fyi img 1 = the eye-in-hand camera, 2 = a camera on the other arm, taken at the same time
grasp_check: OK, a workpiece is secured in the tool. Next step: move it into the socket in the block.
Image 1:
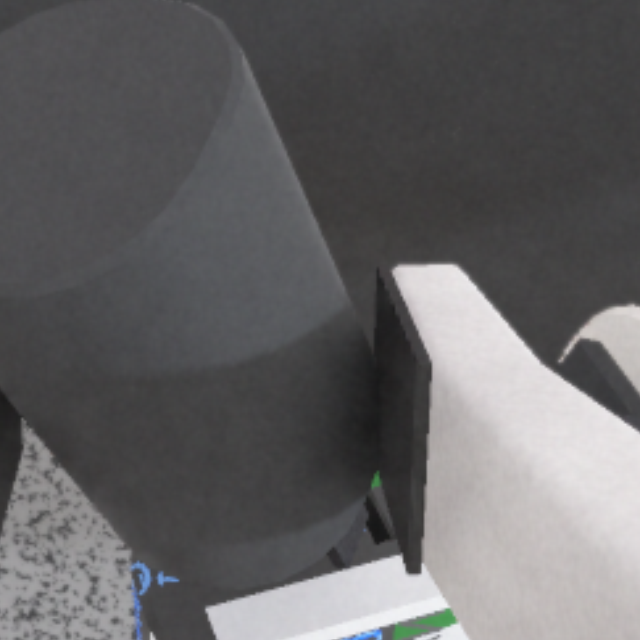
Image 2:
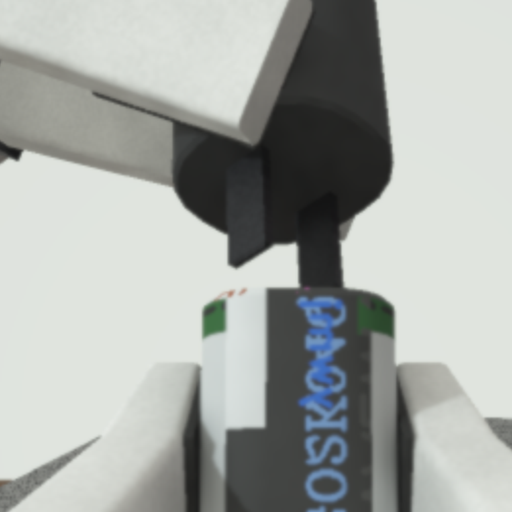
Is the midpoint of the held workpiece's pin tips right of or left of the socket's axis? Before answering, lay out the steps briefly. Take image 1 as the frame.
Tip at [296, 529], socket at [317, 530]
Gap along the axis ≈ 6.3 mm
Pushed straight in, it lands at [294, 567]
Its miss has a component of 21.1 px left
Scale that way ≈ 9.4 px/mm
Offset = 21.1 / 9.4 = 2.2 mm
Final answer: Left
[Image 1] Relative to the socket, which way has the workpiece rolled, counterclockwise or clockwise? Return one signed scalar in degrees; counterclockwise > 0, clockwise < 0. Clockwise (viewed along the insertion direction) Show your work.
Across its tip, its midline runs from [285, 556] to [306, 502]
Matched to the socket, that would run from [307, 554] to [285, 505]
So it's rolled about 43° clockwise
Final answer: -43
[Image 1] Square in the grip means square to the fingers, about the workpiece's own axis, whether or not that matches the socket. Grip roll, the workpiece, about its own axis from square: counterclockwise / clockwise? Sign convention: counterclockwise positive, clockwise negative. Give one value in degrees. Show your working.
Across its tip, its midline runs from [285, 556] to [306, 502]
Square in the fingers, that would run from [297, 557] to [294, 502]
So it's rolled about 24° clockwise
Final answer: -24
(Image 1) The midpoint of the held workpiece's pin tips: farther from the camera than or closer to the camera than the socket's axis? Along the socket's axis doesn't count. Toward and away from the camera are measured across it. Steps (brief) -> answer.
Image 1: tip at [296, 529], socket at [317, 530]
Image 2: tip at [287, 279], socket at [318, 323]
Let g be the gap along the axis, d the offset away from image 1's camera, and s the offset to the right in image 1
s ≈ -2.2 mm
In image 1 it looks -0.1 mm out along the axis: 0.62 g + 0.79 d + 0.01 s = -0.1
In image 2 it looks 5.3 mm out along the axis: 0.98 g + 0.08 d + 0.2 s = 5.3
Solving: g = 6.3 mm, d = -5.0 mm
Final answer: Closer
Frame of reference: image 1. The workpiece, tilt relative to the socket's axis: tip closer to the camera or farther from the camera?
Farther
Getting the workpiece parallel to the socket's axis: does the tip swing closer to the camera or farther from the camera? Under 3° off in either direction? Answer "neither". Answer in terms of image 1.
Closer
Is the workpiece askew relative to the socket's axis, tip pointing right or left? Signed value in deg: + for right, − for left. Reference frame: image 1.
17
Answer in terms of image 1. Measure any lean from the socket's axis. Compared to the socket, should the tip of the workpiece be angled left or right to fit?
Left.
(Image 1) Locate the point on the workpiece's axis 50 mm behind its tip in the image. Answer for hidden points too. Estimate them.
[109, 220]
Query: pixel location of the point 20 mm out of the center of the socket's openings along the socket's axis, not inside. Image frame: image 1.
[324, 402]
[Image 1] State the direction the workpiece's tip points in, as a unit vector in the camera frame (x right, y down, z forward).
[0.34, 0.58, 0.74]
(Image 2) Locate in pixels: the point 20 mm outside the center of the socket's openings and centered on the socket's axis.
[318, 160]
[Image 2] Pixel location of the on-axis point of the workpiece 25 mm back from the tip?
[280, 125]
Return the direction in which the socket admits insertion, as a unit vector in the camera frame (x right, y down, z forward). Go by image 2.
[0.00, 0.99, -0.13]
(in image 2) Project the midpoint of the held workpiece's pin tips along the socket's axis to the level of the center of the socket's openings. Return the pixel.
[287, 330]
